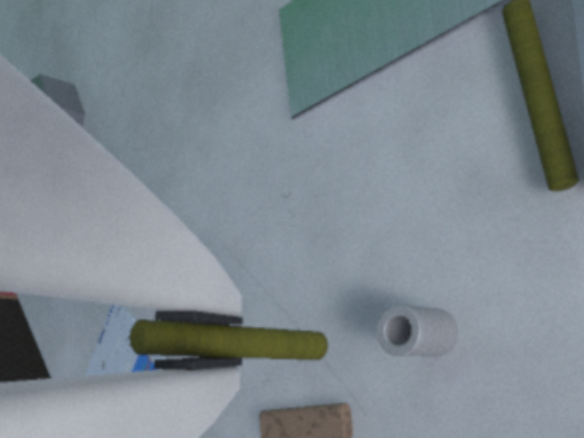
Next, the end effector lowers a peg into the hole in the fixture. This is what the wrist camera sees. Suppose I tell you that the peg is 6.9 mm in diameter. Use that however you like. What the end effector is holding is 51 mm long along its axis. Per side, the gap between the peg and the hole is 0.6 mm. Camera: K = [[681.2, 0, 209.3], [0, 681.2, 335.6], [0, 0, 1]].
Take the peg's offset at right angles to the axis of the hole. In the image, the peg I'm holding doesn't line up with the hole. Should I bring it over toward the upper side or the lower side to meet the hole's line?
upper

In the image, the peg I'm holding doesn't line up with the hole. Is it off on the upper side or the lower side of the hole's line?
lower

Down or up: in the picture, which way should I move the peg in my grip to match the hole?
up

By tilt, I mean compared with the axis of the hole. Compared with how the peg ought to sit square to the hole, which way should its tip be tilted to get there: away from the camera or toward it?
Away from the camera
